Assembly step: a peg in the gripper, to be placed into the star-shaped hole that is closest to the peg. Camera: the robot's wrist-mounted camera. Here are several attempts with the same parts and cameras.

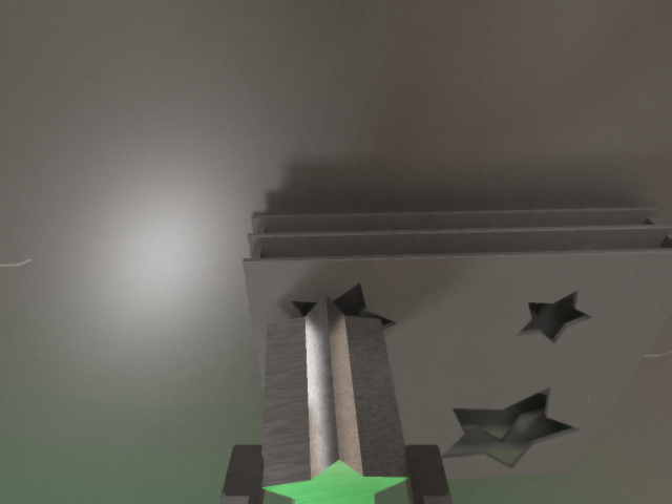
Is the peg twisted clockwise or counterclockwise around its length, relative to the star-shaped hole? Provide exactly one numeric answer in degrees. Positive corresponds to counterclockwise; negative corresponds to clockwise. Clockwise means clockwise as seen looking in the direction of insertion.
+16
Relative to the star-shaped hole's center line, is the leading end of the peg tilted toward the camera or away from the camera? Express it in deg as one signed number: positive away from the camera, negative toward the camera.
-6
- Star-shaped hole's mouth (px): (340, 325)

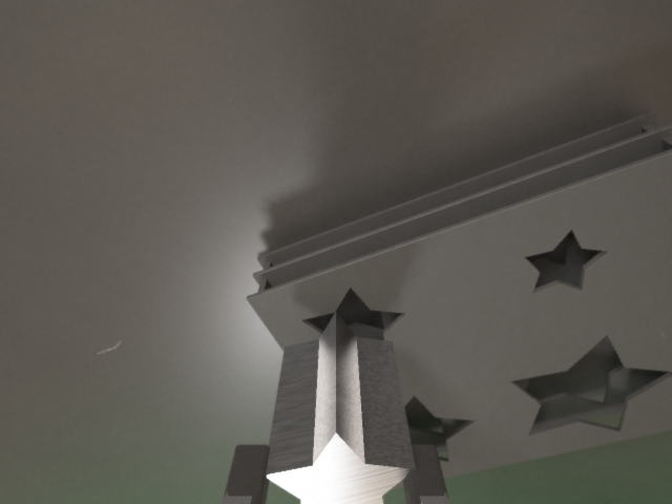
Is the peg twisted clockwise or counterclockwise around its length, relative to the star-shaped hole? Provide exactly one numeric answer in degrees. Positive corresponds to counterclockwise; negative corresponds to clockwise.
-2
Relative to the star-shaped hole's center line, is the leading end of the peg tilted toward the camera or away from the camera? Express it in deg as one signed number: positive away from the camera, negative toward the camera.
+8
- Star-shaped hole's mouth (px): (354, 329)

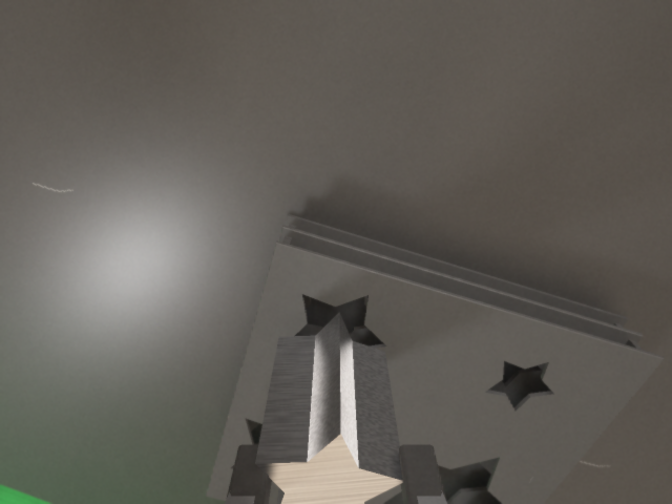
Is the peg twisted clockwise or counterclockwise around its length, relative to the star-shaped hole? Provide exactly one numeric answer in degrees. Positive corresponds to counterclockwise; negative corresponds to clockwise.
+25
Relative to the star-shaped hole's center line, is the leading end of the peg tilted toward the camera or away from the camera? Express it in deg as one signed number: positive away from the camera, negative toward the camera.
0
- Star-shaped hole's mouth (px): (335, 331)

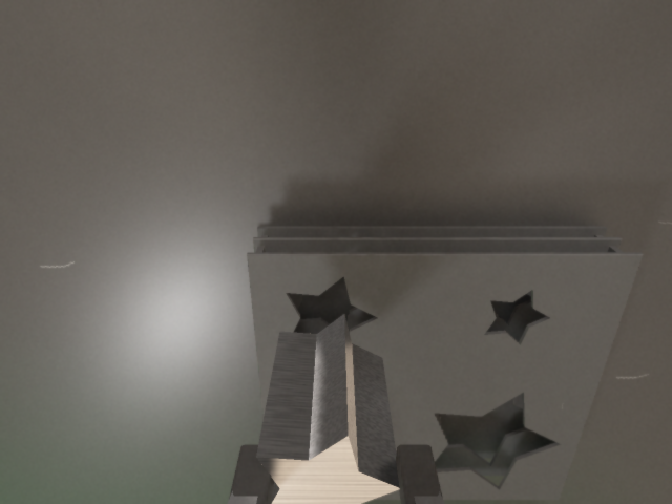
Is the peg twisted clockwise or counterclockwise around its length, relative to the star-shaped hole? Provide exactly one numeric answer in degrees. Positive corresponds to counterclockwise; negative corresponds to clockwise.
0
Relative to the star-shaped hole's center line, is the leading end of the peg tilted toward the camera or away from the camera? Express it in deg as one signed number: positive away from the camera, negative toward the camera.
0
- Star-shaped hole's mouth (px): (327, 318)
